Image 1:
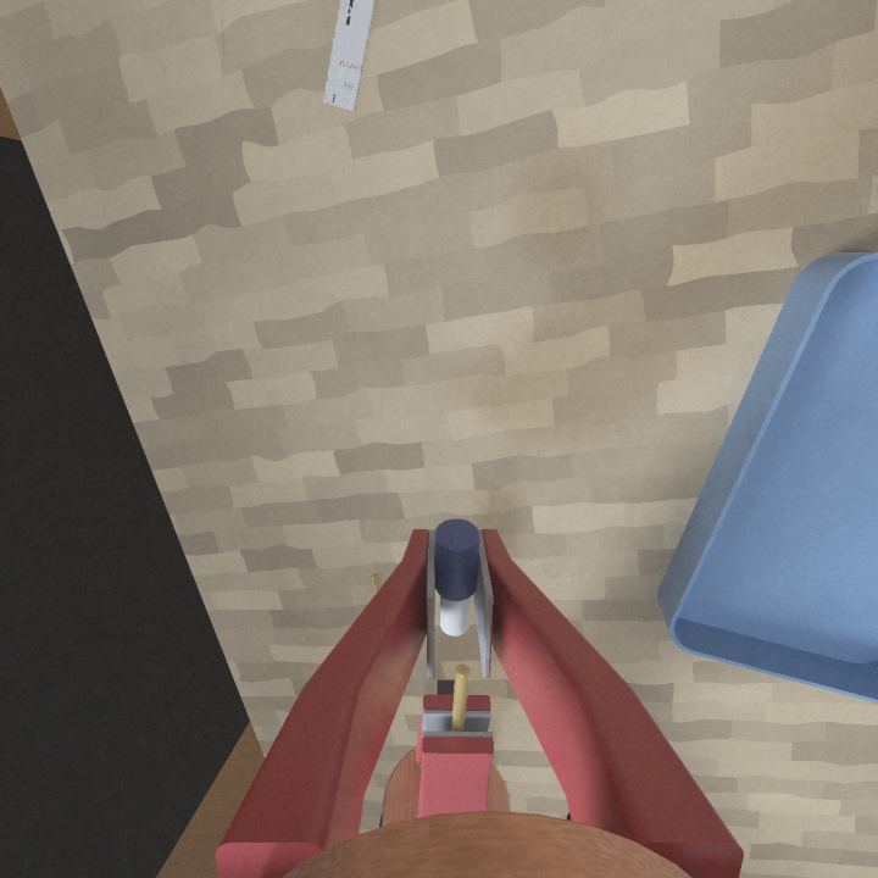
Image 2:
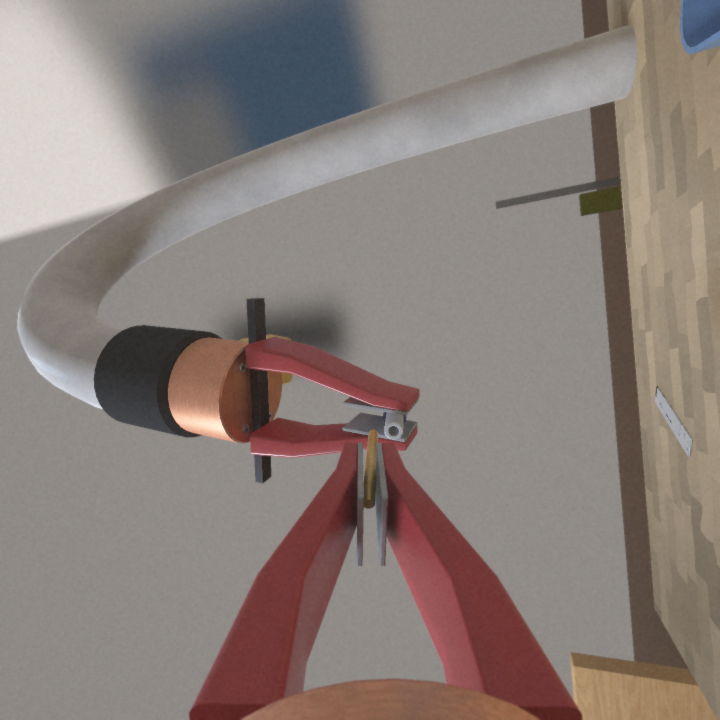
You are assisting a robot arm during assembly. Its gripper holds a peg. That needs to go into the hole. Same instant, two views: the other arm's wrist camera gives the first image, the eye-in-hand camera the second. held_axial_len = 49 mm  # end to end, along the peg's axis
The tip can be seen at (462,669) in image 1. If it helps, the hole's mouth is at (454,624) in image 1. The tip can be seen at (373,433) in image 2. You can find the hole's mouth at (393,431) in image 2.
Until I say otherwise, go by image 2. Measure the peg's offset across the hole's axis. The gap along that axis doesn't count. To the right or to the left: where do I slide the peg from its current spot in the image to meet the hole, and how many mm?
To the right, 8.4 mm
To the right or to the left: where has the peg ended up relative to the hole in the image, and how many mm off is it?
To the left, 8.4 mm
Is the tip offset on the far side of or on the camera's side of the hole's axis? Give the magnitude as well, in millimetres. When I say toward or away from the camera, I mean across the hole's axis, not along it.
Camera's side, 1.5 mm
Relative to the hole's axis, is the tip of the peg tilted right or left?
Left
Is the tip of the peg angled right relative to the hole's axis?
No
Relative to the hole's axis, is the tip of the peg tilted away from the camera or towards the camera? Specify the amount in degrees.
Towards, 1 degree
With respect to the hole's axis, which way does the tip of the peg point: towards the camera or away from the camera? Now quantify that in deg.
Towards, 1 degree
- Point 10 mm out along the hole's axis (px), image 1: (454,645)
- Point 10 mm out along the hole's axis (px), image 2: (393,441)
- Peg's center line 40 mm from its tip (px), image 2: (369,487)
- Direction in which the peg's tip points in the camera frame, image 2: [0.07, -0.26, 0.96]
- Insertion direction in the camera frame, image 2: [0.11, -0.24, 0.97]
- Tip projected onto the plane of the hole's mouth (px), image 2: (375,425)
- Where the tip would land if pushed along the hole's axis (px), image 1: (463,650)
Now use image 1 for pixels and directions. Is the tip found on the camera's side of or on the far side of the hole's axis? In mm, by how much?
Camera's side, 8.0 mm
